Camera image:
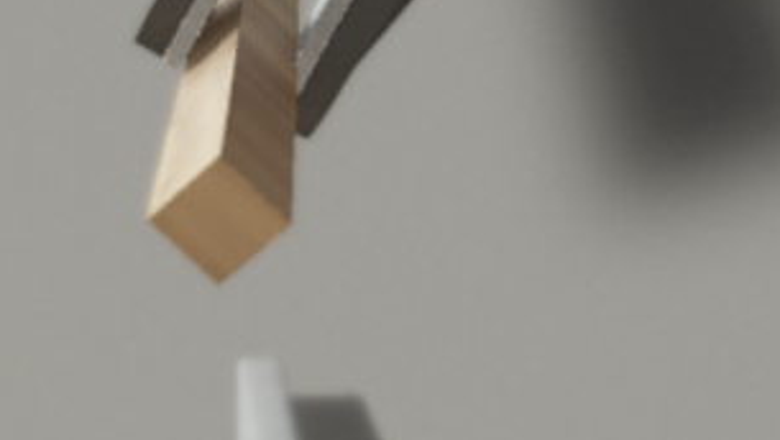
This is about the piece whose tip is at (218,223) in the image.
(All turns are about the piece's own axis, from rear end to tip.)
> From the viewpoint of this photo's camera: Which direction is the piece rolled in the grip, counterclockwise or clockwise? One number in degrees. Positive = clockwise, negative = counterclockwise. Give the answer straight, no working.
17
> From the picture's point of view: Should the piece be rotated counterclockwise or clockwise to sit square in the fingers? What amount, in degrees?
counterclockwise, 17°
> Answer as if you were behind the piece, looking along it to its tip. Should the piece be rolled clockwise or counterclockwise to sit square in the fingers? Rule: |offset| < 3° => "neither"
clockwise
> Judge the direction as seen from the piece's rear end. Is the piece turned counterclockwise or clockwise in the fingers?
counterclockwise
